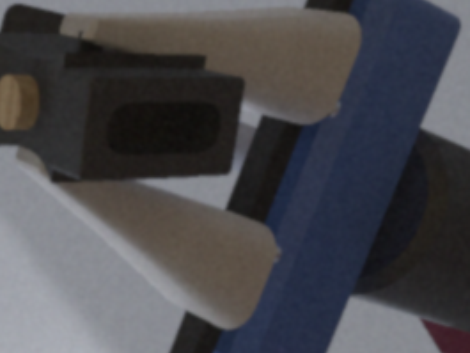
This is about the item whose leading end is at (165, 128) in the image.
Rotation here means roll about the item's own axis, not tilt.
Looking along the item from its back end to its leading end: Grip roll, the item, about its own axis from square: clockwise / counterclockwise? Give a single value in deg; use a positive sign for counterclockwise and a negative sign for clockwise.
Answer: -16.6
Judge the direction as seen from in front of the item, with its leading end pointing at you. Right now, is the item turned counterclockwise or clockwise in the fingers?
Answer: counterclockwise
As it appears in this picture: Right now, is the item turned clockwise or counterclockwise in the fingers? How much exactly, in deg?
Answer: 16.6° counterclockwise
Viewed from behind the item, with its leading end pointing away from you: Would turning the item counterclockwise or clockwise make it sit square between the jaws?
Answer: counterclockwise
